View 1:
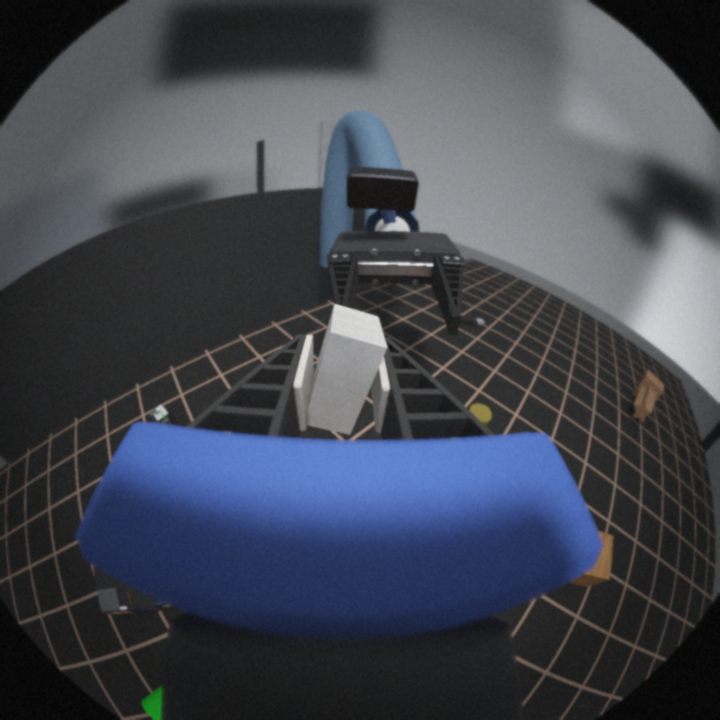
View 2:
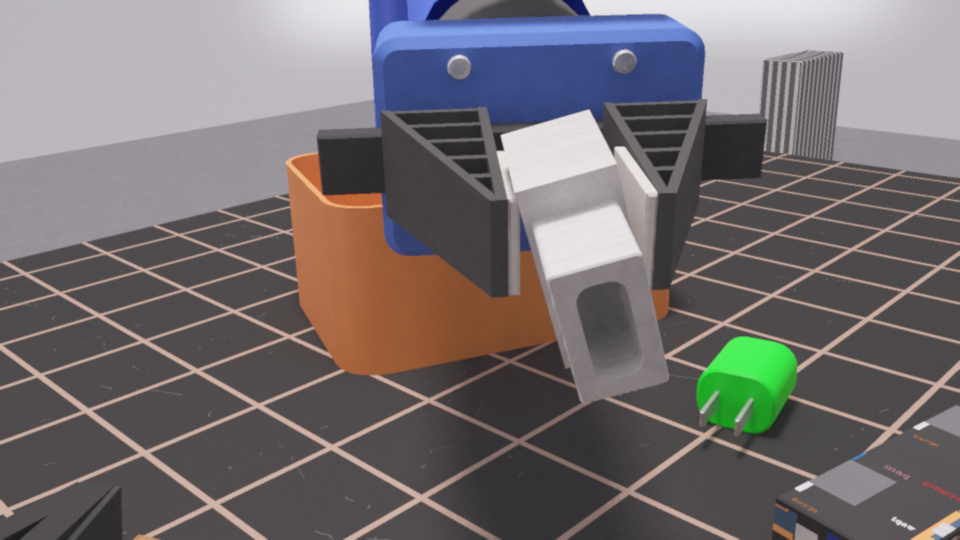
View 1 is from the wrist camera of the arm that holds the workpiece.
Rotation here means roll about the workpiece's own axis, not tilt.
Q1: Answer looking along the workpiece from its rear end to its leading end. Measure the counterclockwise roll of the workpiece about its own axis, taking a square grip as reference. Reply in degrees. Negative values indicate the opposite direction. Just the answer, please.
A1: -15

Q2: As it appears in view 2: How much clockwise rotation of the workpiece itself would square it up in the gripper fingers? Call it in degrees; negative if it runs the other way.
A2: +15

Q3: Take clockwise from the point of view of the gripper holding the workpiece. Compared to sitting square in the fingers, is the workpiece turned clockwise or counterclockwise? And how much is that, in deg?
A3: Clockwise, 15°

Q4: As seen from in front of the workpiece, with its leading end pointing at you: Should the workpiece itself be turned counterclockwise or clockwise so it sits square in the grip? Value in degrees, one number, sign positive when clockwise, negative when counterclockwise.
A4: +15
